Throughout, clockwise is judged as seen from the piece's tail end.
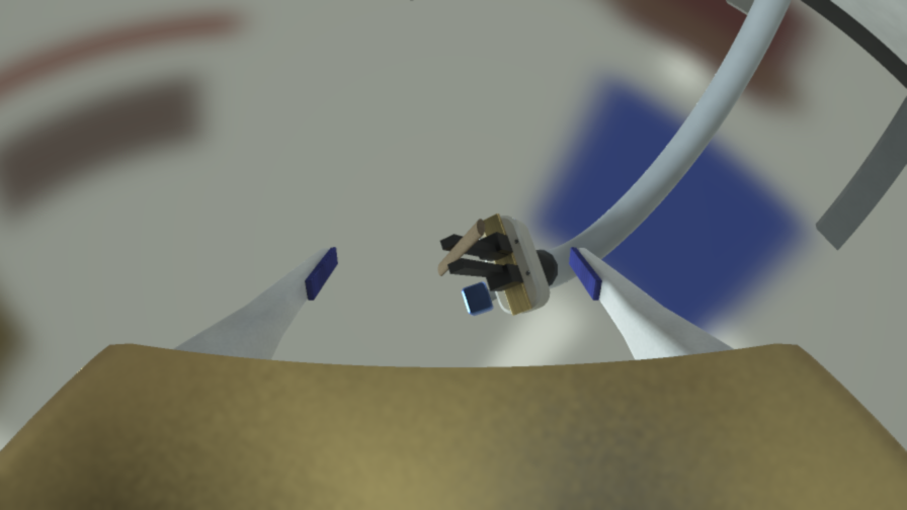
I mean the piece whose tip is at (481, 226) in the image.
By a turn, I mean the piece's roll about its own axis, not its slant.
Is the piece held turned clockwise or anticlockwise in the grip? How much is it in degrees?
Anticlockwise, 16.8 deg

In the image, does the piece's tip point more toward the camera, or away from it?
Toward

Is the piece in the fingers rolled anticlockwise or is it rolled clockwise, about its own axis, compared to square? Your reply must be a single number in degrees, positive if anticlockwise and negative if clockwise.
+16.8
